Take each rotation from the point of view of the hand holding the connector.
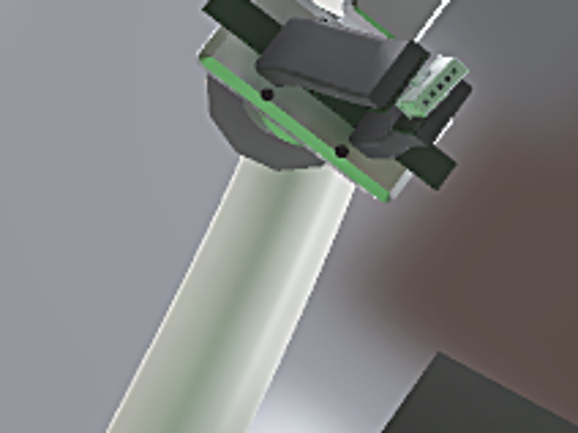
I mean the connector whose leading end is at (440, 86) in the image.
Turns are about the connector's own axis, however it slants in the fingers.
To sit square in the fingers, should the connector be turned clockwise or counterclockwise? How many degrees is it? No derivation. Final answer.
clockwise, 6.8°

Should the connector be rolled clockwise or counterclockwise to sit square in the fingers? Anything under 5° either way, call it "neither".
clockwise
